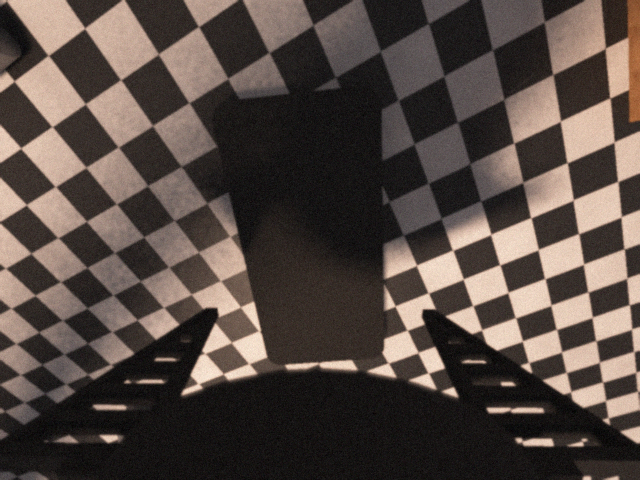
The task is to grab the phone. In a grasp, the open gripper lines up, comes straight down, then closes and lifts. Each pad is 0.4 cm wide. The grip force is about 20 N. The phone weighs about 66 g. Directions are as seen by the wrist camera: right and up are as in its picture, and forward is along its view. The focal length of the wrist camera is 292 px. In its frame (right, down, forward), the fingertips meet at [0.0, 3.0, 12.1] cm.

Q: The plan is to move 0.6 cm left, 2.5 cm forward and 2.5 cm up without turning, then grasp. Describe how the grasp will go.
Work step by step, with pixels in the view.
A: Open fingertips: [223, 249] and [392, 250]
Their height above the table: 0.5 cm
Way in: clear.
The fingers overlap it by 0.3 cm from their tips.
Width at the pads: 6.8 cm
Once gripped, the pads press on it about 5° from head-on.
Weight: about 66 g
Center of mass: [313, 251], 0.4 cm horizontally from the middle of where it's gripped
The pads can hold that.
Answer: It's held firmly, and lifts cleanly.

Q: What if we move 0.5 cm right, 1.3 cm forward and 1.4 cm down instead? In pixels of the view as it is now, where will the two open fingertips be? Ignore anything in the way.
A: [239, 335] and [422, 337]

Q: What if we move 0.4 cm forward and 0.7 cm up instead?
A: [221, 292] and [418, 293]

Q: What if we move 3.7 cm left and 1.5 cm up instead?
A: [128, 275] and [331, 276]

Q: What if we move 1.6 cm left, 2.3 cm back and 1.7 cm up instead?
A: [148, 276] and [399, 277]

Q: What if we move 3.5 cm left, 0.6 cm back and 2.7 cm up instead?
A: [123, 246] and [337, 247]
